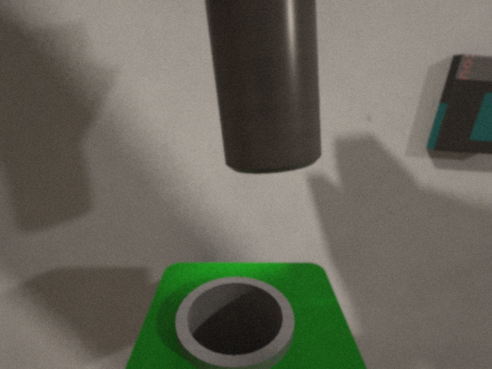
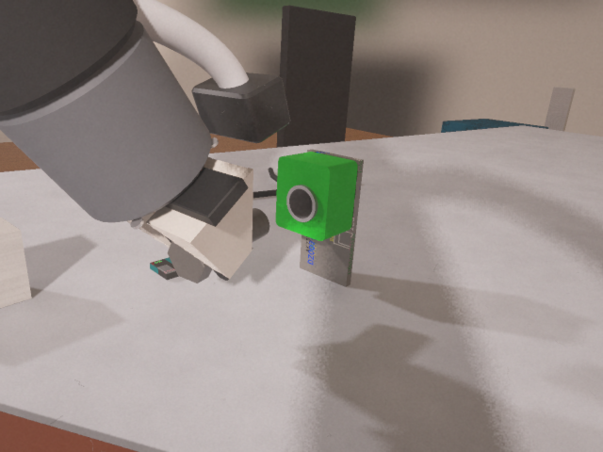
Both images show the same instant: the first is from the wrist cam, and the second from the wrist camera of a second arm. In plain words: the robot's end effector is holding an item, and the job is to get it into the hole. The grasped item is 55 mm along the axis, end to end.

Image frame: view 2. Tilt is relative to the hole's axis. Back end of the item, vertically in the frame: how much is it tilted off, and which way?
7°, down
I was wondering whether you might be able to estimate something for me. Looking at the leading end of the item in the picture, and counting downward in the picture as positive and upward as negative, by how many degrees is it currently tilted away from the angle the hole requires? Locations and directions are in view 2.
-7°
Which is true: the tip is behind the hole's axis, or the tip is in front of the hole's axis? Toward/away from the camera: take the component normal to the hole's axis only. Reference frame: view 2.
Behind
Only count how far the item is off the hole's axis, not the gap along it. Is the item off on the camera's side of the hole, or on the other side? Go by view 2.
the other side
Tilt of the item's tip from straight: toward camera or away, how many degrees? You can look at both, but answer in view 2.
Away, 3°
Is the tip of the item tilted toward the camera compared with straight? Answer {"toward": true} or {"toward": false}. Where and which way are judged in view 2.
{"toward": false}
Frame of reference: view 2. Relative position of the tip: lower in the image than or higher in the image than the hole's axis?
Lower
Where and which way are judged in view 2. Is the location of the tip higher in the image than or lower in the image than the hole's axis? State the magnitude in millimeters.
3.0 mm lower
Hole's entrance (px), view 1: [235, 313]
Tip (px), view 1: [273, 163]
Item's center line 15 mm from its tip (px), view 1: [265, 73]
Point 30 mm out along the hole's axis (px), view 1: [233, 159]
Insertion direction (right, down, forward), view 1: [0.00, 0.93, 0.36]
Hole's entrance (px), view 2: [300, 203]
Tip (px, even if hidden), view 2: [258, 221]
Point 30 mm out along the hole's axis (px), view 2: [264, 214]
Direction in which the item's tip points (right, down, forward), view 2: [0.56, -0.33, 0.76]
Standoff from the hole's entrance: 27.5 mm
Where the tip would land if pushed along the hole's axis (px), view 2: [291, 211]
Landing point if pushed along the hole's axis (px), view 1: [268, 289]
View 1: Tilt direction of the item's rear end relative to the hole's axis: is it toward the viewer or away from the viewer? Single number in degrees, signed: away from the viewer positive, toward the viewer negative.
5
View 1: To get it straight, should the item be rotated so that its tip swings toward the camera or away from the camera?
Away from the camera
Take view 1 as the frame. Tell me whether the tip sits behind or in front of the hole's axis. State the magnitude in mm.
7.0 mm behind
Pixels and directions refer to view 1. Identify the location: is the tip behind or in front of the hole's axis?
Behind
